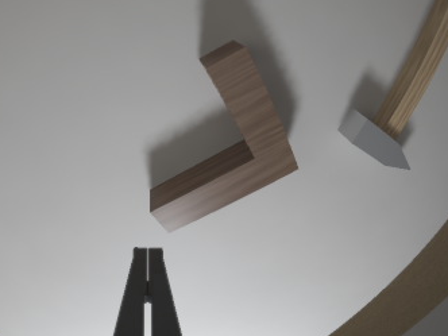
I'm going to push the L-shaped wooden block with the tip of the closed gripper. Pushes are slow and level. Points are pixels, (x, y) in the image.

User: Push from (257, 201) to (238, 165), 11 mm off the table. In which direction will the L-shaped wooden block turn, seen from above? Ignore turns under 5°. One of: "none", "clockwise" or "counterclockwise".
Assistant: none
